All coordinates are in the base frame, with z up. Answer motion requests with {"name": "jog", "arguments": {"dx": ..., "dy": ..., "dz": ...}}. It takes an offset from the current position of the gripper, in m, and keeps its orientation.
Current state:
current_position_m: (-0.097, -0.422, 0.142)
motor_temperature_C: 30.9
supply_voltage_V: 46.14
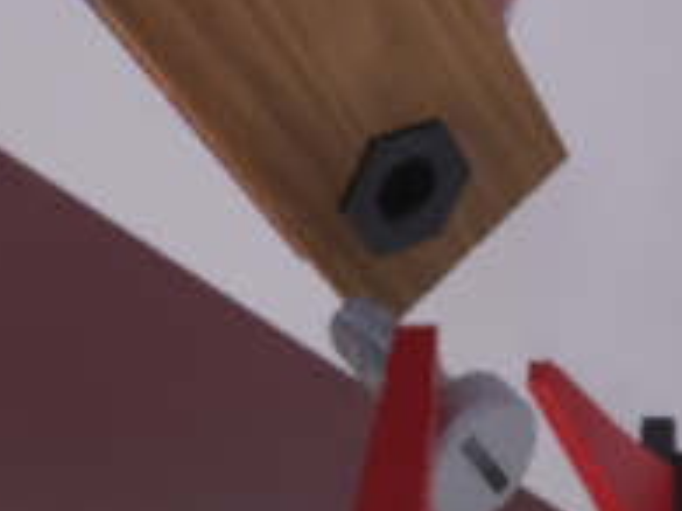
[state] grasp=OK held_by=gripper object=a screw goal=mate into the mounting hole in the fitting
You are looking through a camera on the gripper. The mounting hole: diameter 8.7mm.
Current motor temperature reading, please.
30.9 C
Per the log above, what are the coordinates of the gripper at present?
(-0.097, -0.422, 0.142)
